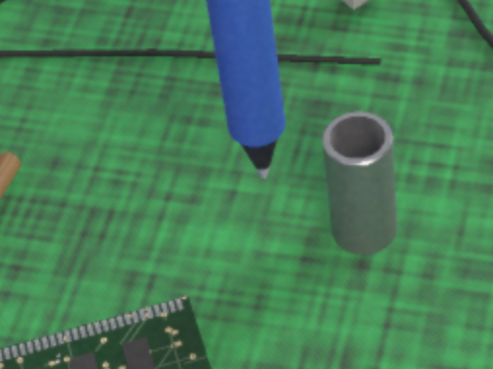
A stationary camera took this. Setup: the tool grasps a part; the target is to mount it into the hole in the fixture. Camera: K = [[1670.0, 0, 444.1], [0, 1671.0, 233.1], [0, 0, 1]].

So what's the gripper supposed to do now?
Shift the part 24.7 mm right and 9.8 mm away from the camera. Then guide it straight in.
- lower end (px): (264, 176)
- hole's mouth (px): (357, 137)
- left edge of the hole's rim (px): (329, 140)

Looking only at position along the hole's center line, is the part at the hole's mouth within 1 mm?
yes
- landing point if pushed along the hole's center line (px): (264, 176)
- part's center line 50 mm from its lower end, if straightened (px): (243, 38)
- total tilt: 0°
